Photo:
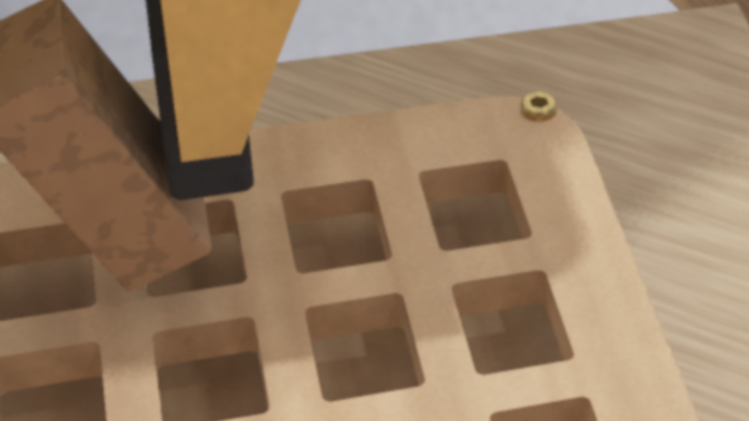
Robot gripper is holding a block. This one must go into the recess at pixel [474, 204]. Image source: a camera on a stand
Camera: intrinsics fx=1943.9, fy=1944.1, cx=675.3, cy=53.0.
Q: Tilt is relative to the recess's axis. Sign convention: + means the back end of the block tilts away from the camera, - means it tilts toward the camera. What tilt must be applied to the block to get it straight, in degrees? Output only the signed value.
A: +4
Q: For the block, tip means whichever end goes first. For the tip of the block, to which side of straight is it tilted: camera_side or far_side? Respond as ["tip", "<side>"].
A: ["tip", "far_side"]
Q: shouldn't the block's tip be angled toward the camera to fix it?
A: yes
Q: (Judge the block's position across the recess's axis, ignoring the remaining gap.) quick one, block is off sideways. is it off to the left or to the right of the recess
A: to the left
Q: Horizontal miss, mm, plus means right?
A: -43 mm
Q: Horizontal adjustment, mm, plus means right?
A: 43 mm
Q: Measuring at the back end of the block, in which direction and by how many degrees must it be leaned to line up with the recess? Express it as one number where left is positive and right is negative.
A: -24°
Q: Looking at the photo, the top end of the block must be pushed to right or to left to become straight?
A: right
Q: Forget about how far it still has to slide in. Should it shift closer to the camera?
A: No
